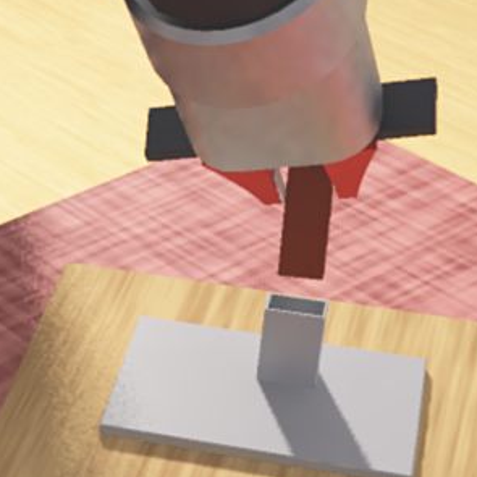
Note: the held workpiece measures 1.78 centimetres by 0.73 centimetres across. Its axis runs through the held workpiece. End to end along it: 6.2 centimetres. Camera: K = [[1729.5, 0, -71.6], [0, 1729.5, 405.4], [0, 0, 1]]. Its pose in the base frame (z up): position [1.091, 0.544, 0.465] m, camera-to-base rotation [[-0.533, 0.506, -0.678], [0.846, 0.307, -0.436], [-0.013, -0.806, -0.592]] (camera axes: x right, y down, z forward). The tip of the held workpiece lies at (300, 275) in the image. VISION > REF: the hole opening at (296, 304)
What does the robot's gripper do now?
Tilt the held workpiece's upper end 9° to the near side, pivoting on its lower end. Shift the held workpiece 6 mm to the near side. Then push it straight in.
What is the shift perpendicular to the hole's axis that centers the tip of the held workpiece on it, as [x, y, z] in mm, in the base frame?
[6.1, 2.0, 0.0]
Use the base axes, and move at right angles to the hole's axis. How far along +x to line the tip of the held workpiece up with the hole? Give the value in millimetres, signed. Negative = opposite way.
6
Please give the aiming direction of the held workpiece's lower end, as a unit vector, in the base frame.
[0.13, 0.07, -0.99]
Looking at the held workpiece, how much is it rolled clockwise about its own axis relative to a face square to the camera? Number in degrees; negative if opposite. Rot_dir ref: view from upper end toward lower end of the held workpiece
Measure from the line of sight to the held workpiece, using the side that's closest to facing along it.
4
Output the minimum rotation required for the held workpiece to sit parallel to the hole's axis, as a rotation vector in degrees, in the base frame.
[-4, 8, 0]
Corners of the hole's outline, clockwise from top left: (271, 293), (326, 301), (322, 316), (267, 308)
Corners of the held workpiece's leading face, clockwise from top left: (280, 270), (322, 275), (321, 280), (279, 276)
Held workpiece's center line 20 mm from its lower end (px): (305, 228)
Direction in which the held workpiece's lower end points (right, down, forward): [0.00, 0.89, 0.46]
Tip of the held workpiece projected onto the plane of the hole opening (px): (298, 296)
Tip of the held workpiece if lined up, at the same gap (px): (299, 284)
